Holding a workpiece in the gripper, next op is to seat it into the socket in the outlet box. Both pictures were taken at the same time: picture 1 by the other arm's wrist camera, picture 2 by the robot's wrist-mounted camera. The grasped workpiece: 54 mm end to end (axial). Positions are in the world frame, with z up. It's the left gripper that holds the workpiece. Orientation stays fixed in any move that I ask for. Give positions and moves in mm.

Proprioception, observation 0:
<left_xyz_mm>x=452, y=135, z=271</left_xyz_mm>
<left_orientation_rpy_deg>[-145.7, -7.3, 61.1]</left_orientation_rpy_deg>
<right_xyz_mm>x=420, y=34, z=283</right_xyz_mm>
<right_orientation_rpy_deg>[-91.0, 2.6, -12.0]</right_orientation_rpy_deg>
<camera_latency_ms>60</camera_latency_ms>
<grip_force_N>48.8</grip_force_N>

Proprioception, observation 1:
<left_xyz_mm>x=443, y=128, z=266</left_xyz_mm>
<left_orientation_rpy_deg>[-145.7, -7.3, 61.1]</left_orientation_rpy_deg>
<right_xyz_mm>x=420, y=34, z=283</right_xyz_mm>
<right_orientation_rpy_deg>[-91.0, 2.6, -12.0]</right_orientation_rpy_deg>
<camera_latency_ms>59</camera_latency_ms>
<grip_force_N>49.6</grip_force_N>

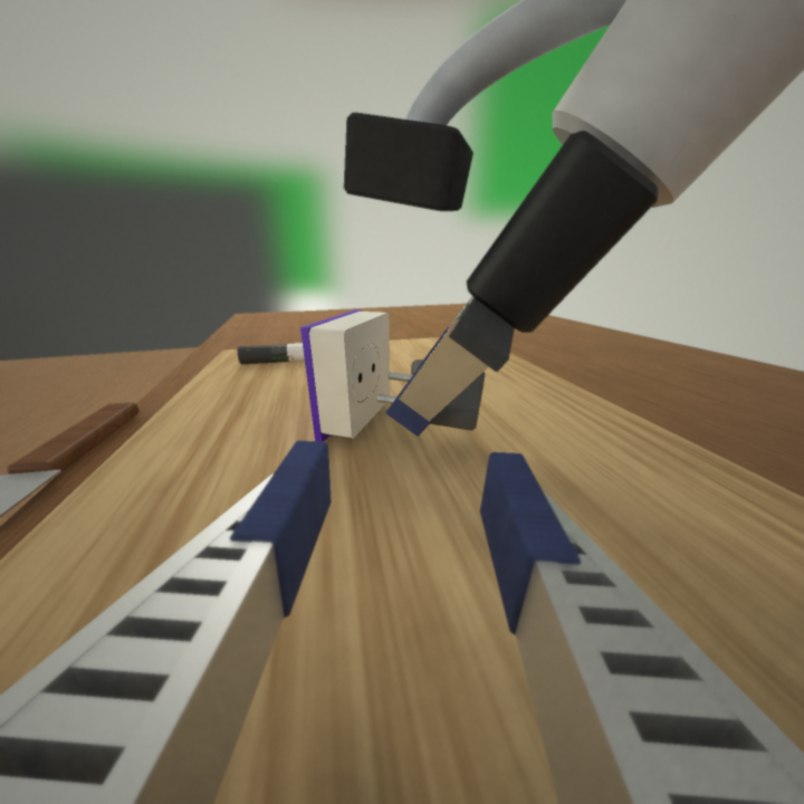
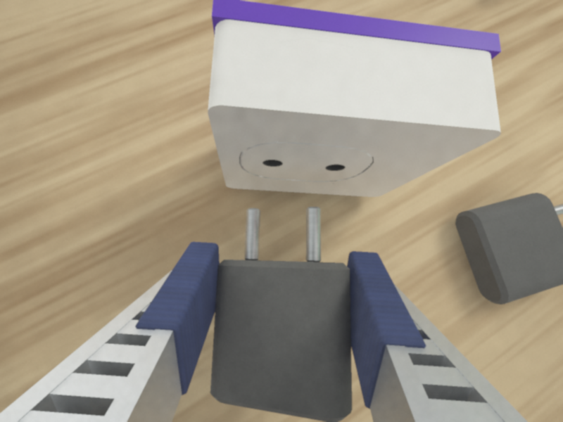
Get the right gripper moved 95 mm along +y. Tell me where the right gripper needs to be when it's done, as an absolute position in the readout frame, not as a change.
x=420, y=129, z=283
